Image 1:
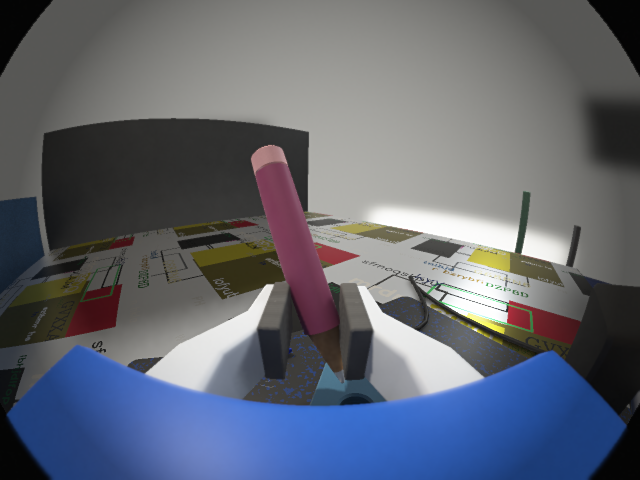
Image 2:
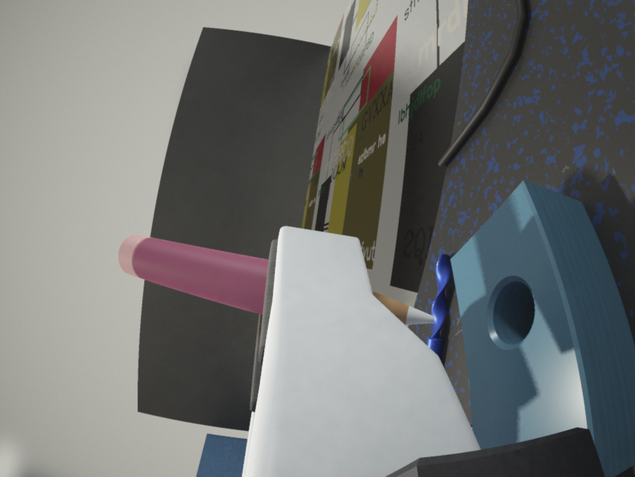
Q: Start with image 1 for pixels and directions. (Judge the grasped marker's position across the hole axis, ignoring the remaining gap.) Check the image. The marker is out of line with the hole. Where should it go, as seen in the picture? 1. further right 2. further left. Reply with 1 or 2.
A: 1

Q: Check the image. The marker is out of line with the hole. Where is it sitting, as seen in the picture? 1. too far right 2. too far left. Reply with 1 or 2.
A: 2

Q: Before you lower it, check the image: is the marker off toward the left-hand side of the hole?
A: Yes

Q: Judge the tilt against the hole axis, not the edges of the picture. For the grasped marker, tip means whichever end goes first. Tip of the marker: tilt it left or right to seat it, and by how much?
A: Left by 24.8°

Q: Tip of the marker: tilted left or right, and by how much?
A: Right by 24.8°

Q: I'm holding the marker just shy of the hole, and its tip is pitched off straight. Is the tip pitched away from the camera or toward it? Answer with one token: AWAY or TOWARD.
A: TOWARD

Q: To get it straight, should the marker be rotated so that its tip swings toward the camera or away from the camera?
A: Away from the camera

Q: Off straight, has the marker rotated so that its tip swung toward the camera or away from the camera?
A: Toward the camera
